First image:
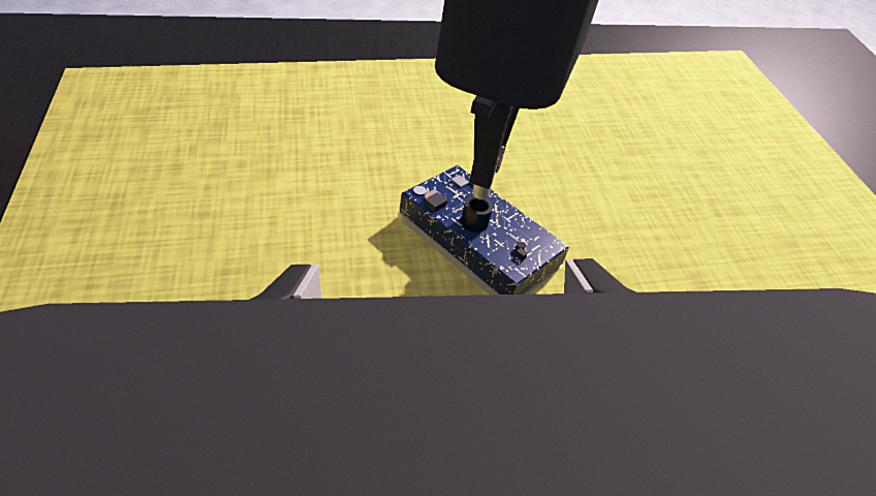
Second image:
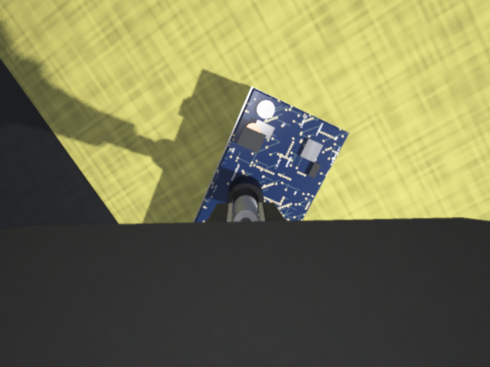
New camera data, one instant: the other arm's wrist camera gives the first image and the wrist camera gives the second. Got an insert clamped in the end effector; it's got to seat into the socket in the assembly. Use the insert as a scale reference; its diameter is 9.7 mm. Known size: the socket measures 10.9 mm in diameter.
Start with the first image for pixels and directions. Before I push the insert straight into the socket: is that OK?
Yes. It's lined up and straight, so guide it straight in.
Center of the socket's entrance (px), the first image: (478, 204)
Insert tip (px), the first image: (480, 193)
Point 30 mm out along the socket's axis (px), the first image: (489, 163)
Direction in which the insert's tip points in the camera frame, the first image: [-0.14, 0.71, 0.69]
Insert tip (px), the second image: (245, 206)
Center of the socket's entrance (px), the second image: (245, 201)
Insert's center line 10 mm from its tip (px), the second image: (245, 214)
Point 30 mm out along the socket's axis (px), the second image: (245, 227)
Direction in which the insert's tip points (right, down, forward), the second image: [0.00, -0.28, 0.96]
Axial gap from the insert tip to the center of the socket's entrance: 8.1 mm
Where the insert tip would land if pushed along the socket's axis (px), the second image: (245, 200)
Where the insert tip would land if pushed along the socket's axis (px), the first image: (478, 204)
